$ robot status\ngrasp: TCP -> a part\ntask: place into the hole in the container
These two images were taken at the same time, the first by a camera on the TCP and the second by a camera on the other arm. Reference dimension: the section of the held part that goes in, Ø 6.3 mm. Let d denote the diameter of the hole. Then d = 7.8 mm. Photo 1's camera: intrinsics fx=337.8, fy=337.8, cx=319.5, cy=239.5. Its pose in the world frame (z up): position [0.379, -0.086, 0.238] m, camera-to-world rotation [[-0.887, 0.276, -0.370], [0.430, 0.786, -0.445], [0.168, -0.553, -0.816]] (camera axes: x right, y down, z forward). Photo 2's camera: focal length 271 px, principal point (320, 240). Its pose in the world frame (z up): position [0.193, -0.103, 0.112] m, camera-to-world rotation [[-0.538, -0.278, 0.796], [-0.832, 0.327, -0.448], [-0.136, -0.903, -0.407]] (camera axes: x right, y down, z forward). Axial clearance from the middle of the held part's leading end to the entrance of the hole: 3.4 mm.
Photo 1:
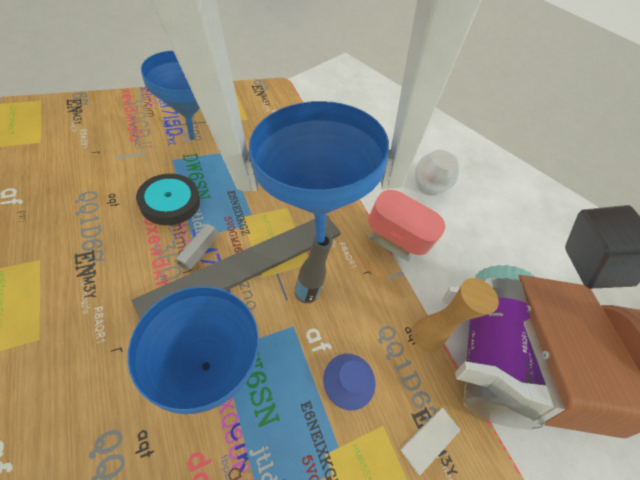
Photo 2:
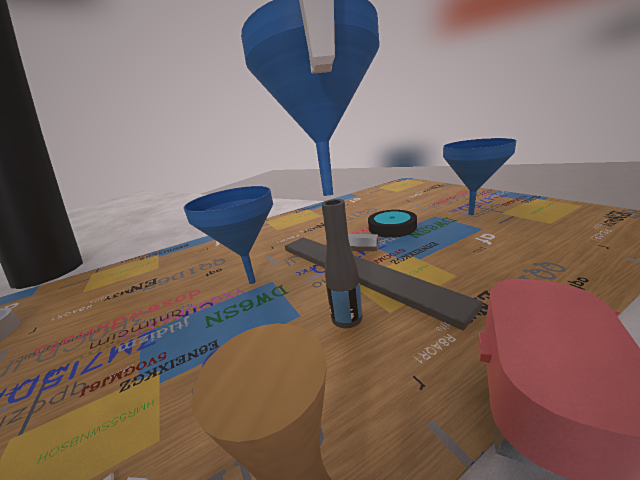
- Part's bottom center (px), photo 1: (320, 239)
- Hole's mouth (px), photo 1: (323, 240)
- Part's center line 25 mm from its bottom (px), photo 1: (319, 211)
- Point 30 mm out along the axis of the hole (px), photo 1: (333, 209)
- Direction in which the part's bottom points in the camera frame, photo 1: [0.01, 0.59, 0.81]
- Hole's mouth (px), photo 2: (332, 202)
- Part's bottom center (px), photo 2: (328, 195)
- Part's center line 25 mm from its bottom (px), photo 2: (322, 142)
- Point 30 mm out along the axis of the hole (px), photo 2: (325, 139)
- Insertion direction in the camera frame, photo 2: [0.14, 0.90, 0.41]
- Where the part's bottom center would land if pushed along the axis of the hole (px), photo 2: (329, 201)
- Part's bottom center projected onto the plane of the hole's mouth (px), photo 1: (319, 242)
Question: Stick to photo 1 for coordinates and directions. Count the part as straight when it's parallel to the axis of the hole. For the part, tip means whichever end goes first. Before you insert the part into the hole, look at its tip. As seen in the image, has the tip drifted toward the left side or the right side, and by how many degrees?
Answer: The right side, 10.3 degrees
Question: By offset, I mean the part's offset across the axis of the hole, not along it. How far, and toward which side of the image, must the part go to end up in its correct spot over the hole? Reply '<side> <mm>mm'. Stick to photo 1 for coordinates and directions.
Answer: right 2mm
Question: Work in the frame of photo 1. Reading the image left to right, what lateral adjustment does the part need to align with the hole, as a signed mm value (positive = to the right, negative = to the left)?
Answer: +2 mm
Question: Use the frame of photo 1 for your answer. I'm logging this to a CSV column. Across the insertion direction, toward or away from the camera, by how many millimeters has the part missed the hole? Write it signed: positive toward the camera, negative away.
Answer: 2
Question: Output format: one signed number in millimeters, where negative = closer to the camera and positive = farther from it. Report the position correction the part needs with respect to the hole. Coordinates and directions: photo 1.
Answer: 2
